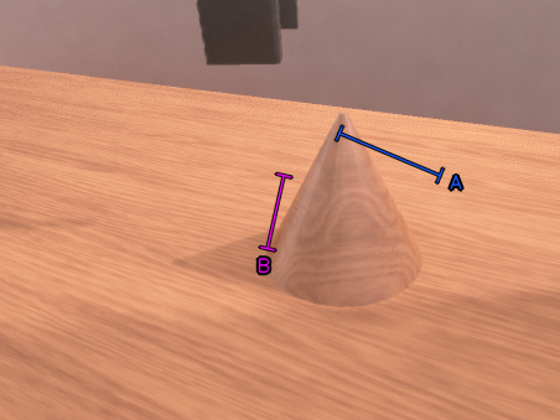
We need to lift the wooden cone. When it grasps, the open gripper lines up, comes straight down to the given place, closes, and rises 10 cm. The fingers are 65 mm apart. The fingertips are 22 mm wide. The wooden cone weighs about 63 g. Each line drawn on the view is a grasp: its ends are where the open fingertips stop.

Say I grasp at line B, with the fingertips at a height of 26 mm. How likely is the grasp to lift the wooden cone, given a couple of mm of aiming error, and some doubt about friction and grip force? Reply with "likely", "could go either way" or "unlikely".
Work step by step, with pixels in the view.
Open fingertips: [283, 175] and [267, 248]
Way in: clear.
The fingers overlap it by 9 mm from their tips.
They meet a corner or a slope.
That's too steep for friction to hold.
Answer: unlikely
